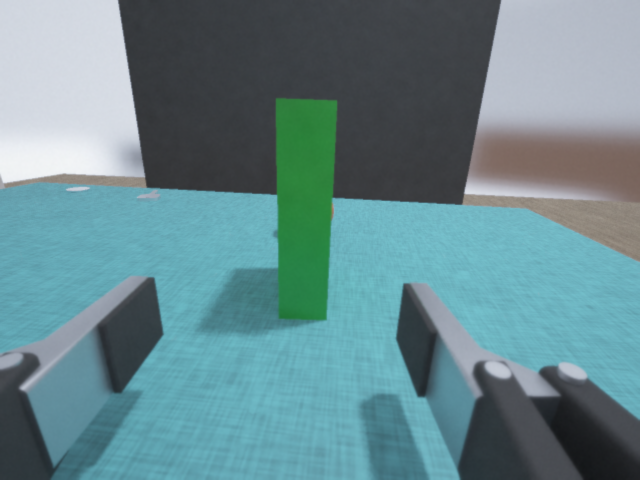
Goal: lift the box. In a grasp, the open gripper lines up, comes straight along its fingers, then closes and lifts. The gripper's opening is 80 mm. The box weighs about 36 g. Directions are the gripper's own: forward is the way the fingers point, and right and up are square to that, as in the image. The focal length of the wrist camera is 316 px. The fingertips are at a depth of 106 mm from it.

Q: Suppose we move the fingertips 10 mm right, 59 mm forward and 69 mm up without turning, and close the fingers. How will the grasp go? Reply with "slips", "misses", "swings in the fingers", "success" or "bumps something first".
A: success
